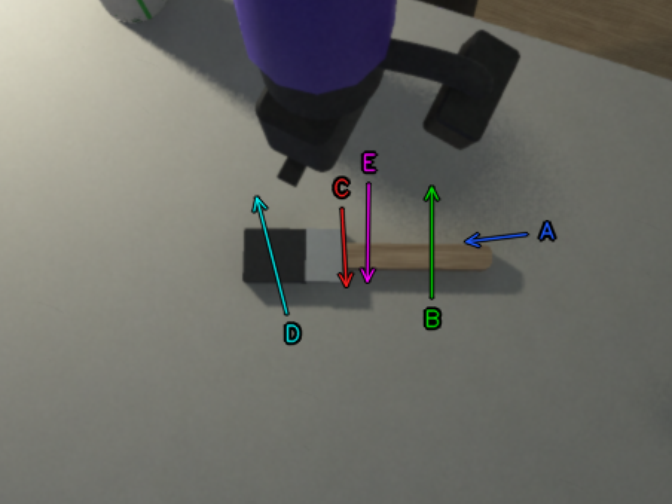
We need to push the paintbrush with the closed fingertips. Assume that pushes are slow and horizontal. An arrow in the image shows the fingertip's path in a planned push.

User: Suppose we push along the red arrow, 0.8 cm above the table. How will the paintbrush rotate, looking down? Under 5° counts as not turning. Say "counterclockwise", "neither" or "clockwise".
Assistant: counterclockwise
